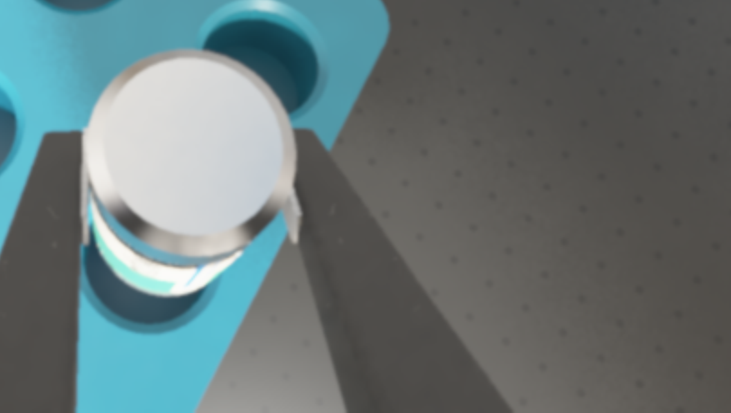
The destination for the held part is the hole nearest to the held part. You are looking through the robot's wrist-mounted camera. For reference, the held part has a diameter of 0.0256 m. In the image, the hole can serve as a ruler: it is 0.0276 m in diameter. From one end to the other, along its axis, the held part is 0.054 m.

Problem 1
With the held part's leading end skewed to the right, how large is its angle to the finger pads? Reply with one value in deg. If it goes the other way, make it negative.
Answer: 0
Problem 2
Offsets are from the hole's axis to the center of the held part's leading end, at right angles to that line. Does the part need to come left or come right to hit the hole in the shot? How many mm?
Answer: Left, 1.8 mm
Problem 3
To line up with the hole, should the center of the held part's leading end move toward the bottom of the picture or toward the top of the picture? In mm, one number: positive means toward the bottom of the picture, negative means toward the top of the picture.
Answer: 1.9
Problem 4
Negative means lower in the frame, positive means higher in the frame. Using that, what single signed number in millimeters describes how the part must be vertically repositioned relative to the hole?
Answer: -1.9 mm
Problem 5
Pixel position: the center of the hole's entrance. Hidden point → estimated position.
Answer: (148,252)
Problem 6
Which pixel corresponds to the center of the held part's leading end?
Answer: (164,220)
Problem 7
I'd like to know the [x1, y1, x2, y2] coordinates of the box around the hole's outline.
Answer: [82, 185, 214, 323]
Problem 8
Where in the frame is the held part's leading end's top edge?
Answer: (162,161)
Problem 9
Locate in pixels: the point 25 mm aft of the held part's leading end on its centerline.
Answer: (174,192)
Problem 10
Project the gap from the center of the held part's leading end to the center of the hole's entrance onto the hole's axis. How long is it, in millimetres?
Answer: Hard to tell when looking along the axis: about 13 to 31 mm. A look from the side would help.
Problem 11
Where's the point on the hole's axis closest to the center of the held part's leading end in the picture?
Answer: (154,231)
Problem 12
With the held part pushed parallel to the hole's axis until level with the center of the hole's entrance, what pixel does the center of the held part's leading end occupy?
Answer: (156,242)
